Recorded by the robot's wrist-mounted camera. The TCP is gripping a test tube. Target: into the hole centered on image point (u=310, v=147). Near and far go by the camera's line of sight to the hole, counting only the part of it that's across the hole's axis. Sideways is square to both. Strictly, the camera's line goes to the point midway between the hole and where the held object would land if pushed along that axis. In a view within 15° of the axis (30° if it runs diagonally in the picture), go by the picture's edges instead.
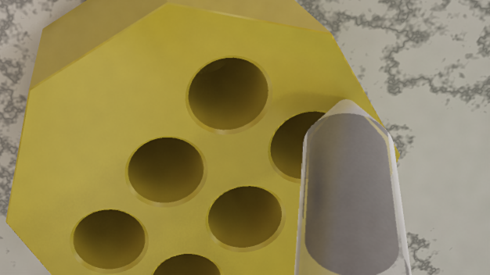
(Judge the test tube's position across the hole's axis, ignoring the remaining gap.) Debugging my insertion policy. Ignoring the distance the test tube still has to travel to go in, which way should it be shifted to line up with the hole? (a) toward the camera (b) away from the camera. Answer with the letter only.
b
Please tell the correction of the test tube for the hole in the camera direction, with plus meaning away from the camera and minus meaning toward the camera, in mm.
+6.9 mm
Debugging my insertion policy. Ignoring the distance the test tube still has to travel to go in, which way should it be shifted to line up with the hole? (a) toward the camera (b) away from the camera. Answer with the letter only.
b
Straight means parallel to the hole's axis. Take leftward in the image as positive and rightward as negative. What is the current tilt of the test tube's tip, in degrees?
-20.1°
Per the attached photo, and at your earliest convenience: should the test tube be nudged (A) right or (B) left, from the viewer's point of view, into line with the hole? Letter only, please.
B
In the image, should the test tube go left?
Yes
